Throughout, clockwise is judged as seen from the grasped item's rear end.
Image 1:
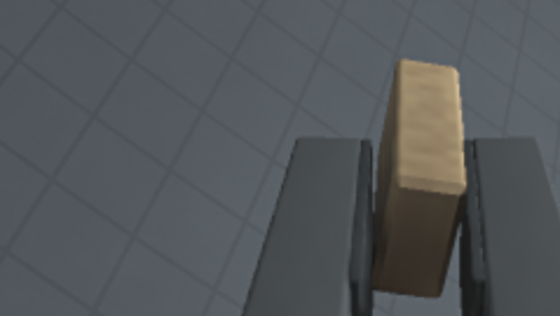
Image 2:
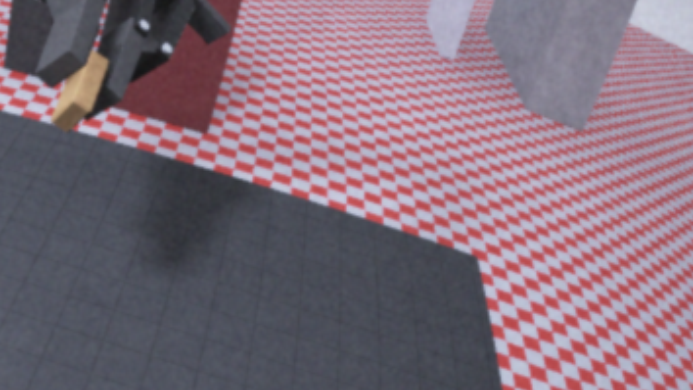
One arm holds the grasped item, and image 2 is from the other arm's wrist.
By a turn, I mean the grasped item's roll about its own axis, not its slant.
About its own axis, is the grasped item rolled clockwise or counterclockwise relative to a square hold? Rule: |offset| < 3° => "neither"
clockwise
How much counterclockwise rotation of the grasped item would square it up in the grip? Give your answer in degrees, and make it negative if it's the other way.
10
